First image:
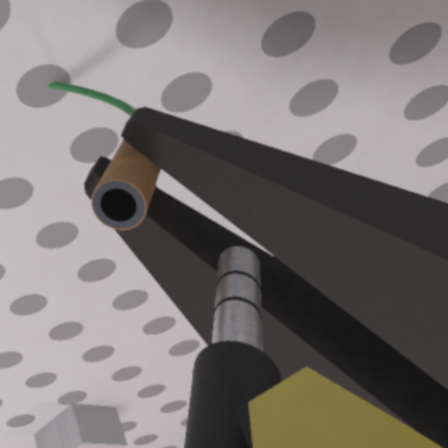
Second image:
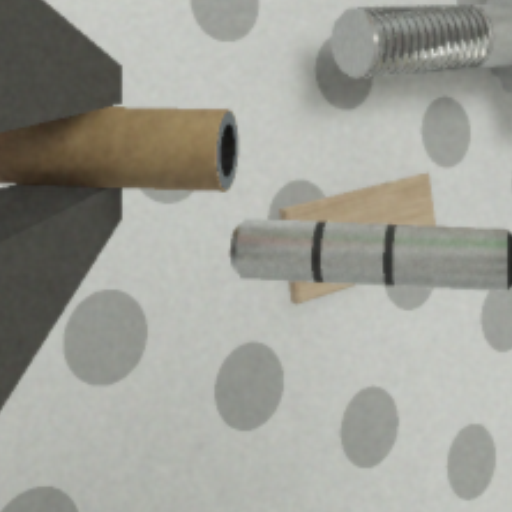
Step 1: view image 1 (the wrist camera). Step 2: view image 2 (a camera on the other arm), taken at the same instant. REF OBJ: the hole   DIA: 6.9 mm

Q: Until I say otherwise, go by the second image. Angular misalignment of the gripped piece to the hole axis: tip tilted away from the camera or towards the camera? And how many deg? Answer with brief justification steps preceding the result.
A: If it were straight, the gripped piece would be seen about 75° from end-on
It's seen about 75° from end-on
Its rear end leans 75 - 75 = 0°
Final answer: 0°

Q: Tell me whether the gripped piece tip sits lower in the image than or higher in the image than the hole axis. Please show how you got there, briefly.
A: Tip at (235,248), hole at (227,150)
Gap along the axis ≈ 6.8 mm
Pushed straight in, it lands at (174,245)
Its miss has a component of 96.3 px down in the image
Scale that way ≈ 8.59 px/mm
Offset = 96.3 / 8.59 = 11.2 mm
Final answer: lower

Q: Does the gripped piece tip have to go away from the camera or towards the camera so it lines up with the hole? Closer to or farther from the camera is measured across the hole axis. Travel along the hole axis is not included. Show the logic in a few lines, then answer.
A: The second image: tip at (235,248), hole at (227,150)
The first image: tip at (239,260), hole at (118,205)
Let g be the gap along the axis, d the offset away from the second image's camera, and s the offset downward in the second image
s ≈ 11.2 mm
In the second image it looks 1.3 mm out along the axis: 0.96 g + 0.27 d - 0.01 s = 1.3
In the first image it looks 21.7 mm across the axis (right is positive): -0.93 d + 0.37 s = 21.7
Solving: g = 6.8 mm, d = -18.9 mm
Final answer: away
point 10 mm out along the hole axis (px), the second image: (304,152)
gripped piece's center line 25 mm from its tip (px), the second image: (468,258)
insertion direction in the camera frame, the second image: [-0.99, -0.01, 0.17]
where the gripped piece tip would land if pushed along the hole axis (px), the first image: (239,242)

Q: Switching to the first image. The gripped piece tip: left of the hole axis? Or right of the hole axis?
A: right

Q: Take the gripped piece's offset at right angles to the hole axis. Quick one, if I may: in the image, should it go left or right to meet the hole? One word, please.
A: left
